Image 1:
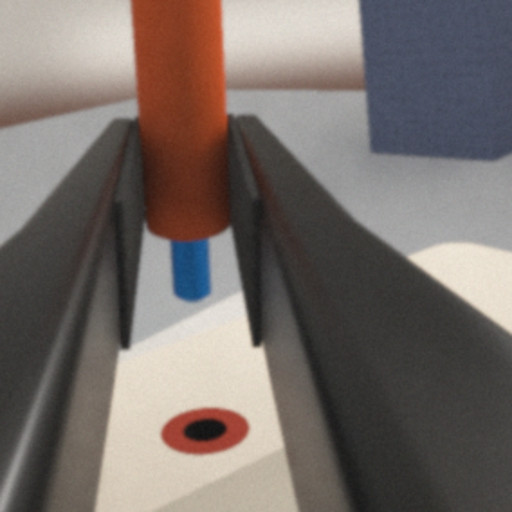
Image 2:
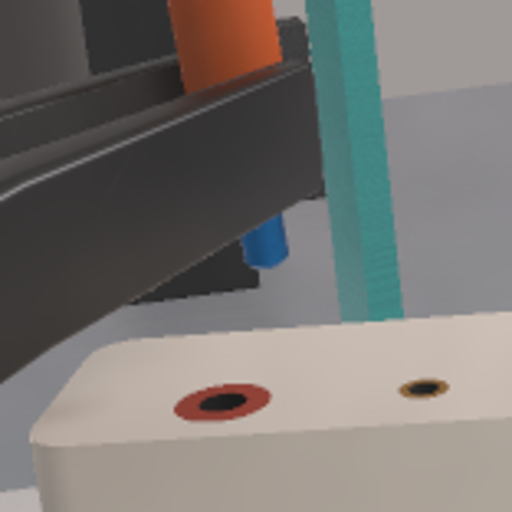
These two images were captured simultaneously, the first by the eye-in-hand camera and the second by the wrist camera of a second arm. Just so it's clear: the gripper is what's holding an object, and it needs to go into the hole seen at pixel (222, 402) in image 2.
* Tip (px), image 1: x=192, y=296
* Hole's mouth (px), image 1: x=205, y=430
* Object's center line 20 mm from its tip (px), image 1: x=185, y=161
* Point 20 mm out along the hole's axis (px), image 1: x=189, y=282
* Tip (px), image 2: x=268, y=263
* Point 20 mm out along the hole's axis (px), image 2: x=201, y=240
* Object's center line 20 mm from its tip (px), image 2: x=239, y=107
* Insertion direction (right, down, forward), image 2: [0.11, 0.97, 0.21]
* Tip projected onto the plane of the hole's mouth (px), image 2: x=281, y=372
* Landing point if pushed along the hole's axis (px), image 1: x=202, y=391
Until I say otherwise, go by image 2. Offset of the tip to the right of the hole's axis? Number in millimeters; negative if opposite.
7.5
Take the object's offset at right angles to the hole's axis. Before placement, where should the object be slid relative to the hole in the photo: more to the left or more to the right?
It should be slid more to the left.
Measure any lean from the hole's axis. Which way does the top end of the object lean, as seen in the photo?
Left
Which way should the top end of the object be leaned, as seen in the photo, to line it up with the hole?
Right
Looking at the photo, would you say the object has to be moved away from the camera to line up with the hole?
No
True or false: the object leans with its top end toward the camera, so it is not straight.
True
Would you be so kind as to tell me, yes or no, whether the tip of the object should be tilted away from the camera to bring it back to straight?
No
